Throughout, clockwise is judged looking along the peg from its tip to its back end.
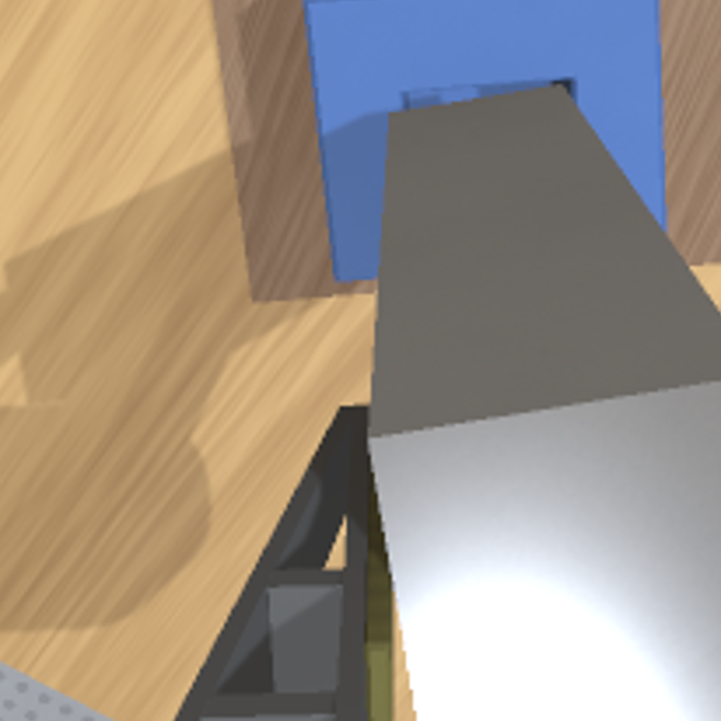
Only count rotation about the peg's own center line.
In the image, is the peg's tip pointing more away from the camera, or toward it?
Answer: away
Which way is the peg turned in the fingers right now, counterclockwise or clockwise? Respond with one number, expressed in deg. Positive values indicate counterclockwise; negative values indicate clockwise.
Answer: -8
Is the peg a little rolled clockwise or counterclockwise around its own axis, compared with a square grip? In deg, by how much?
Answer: 8° clockwise
